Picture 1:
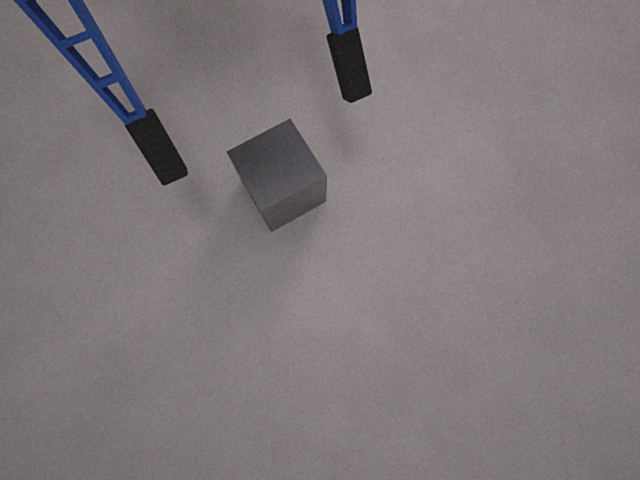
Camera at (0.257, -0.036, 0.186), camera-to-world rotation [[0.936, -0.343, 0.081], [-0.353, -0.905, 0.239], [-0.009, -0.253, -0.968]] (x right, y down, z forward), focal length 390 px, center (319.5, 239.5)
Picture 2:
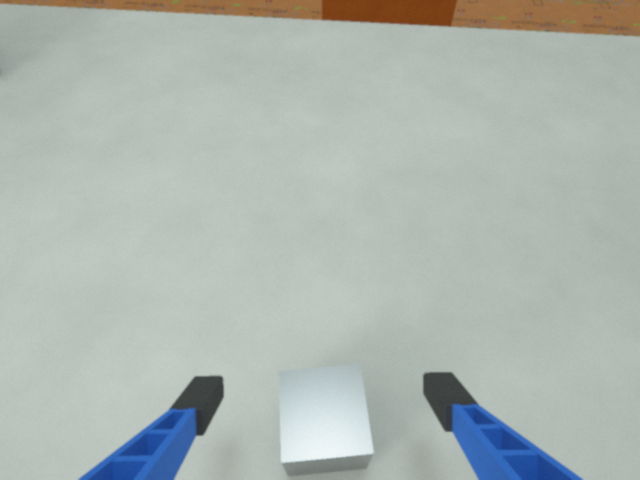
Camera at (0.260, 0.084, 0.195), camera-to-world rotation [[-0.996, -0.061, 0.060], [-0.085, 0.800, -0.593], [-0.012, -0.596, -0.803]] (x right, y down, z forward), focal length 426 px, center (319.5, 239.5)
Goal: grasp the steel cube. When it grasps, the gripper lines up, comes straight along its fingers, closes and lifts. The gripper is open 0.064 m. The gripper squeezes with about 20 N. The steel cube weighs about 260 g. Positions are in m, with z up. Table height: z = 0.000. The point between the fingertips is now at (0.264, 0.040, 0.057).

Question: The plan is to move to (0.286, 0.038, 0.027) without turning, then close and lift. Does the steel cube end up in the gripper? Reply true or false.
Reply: false

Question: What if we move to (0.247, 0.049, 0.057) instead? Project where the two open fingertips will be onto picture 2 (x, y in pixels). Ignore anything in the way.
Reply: (274, 419) and (482, 416)

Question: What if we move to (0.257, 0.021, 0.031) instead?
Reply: (265, 361) and (426, 358)

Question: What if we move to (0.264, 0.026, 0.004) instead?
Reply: (254, 392) and (399, 390)

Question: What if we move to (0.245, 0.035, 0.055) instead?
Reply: (286, 376) and (479, 373)

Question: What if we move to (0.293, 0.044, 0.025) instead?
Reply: (165, 417) and (332, 414)
